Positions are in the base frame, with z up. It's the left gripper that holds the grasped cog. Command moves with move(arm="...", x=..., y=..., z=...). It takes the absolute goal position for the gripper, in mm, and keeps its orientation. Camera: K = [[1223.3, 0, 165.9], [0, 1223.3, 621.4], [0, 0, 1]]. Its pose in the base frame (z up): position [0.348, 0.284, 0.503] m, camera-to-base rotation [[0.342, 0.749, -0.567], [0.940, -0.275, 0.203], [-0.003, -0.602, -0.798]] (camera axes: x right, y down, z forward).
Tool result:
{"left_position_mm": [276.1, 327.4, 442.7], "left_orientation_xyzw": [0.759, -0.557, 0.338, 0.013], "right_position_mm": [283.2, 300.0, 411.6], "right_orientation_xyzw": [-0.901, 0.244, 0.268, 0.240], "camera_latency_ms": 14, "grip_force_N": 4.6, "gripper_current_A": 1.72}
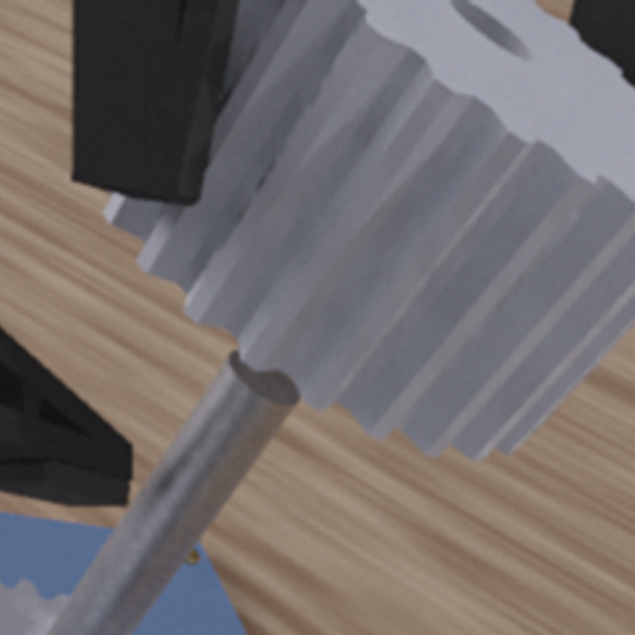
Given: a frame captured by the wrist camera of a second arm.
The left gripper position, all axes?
[276.1, 327.4, 442.7]
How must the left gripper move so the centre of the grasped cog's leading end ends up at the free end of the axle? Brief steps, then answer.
Now at [276.1, 327.4, 442.7]
Move by [1.4, -5.2, -9.1]
x: 276.1 + 1.4 = 277.5
y: 327.4 - 5.2 = 322.2
z: 442.7 - 9.1 = 433.6
=> move(arm="left", x=277.5, y=322.2, z=433.6)
